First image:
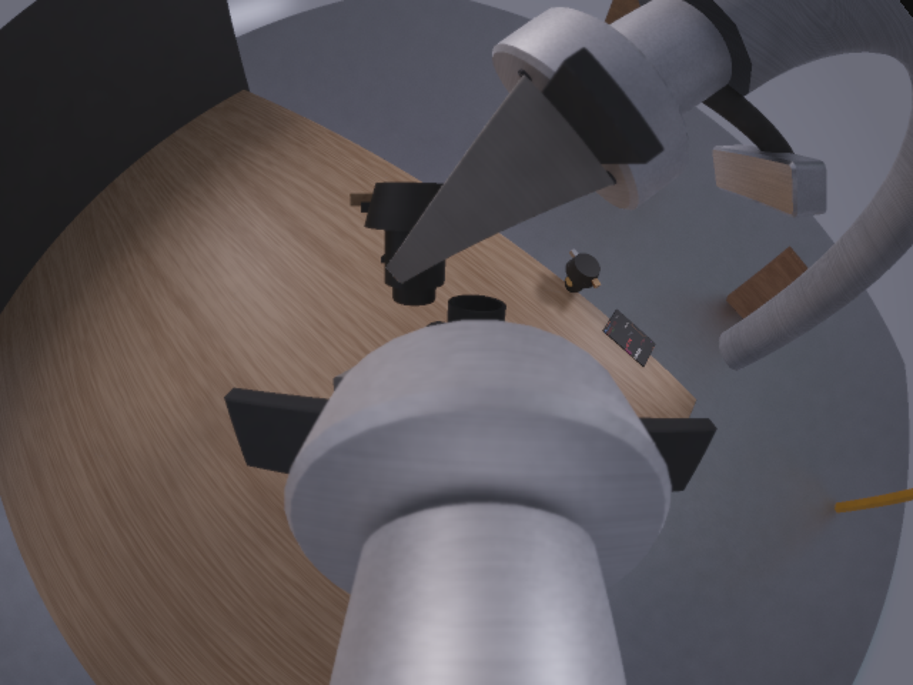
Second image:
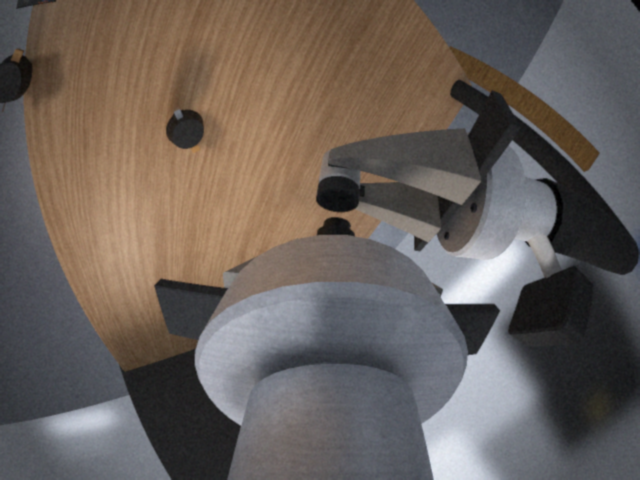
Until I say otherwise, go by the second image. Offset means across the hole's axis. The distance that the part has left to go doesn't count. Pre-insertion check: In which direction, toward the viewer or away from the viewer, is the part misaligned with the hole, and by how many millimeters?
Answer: Away from the viewer, 24.4 mm
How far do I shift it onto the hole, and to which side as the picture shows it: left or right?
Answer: 1.4 mm to the left
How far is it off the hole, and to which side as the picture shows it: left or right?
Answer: 1.4 mm to the right
